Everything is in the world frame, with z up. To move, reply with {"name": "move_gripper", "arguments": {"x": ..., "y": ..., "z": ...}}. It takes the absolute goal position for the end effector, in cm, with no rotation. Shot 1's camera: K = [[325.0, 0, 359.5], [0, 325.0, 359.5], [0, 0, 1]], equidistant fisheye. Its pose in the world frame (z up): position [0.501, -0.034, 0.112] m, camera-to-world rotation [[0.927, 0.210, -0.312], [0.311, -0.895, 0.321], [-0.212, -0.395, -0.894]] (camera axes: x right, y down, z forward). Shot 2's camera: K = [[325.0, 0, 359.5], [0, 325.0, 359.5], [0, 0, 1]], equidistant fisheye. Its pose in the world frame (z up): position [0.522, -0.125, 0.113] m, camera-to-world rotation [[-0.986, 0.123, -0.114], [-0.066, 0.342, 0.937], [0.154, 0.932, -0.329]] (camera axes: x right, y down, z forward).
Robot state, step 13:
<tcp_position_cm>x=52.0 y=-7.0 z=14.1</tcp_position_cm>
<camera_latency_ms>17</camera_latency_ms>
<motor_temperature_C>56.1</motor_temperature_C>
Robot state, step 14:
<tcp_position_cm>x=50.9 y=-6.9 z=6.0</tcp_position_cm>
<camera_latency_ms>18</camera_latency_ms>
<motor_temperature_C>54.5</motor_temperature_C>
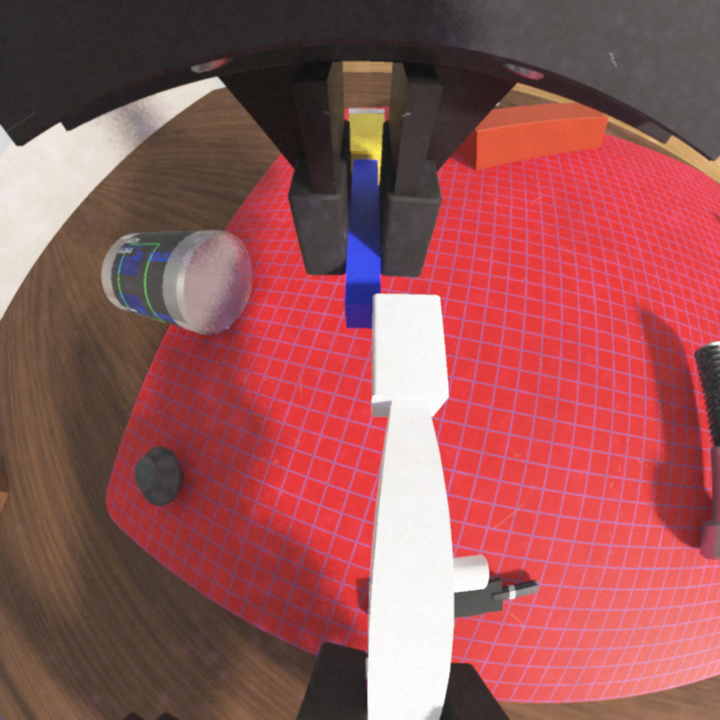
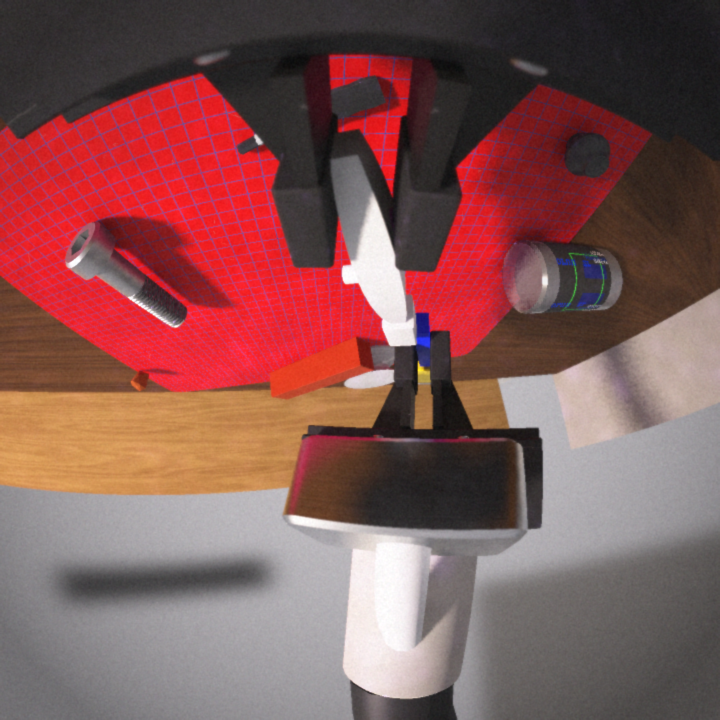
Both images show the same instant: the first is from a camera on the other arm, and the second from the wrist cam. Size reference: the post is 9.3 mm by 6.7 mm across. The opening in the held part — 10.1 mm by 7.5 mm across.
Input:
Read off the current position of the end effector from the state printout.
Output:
x=50.9 y=-6.9 z=6.0

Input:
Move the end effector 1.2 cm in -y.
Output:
{"name": "move_gripper", "arguments": {"x": 50.9, "y": -8.1, "z": 6.0}}

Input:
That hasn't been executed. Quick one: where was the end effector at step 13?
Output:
x=52.0 y=-7.0 z=14.1
